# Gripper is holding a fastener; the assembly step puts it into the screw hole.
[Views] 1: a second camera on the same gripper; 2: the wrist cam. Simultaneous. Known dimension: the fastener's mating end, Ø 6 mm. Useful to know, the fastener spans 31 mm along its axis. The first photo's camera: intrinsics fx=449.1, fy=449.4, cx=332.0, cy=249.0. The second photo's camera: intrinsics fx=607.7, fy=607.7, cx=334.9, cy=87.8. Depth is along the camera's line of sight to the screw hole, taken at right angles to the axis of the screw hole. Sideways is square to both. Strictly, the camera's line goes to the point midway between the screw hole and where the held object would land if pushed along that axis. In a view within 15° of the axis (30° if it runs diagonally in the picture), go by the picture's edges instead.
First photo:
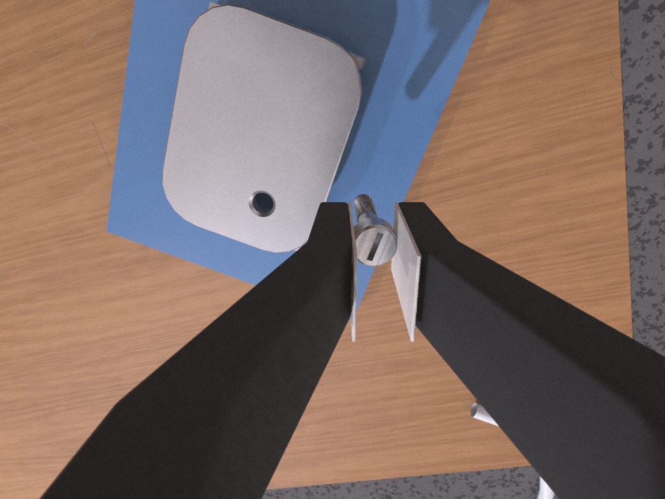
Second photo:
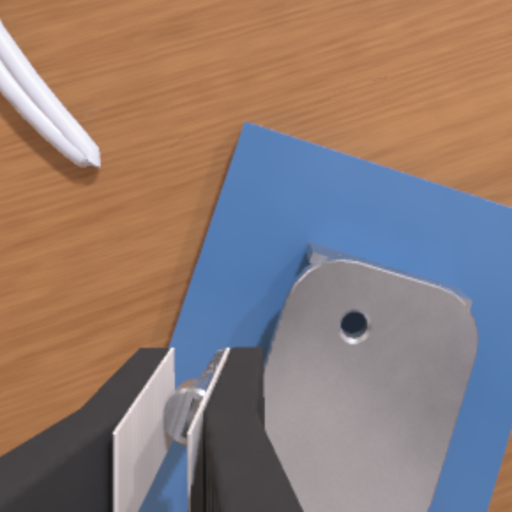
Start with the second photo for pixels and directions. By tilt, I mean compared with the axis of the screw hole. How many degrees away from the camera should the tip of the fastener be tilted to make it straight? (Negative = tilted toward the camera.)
-3.5°
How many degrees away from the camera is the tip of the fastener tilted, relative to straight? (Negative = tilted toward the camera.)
3.5°
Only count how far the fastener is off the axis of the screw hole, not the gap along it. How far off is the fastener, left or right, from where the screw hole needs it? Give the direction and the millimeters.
34 mm left
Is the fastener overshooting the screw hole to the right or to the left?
left
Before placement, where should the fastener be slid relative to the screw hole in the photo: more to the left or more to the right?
It should be slid more to the right.
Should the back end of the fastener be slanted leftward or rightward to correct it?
It should be slanted rightward.
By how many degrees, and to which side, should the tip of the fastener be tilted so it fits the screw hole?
9.0° to the left
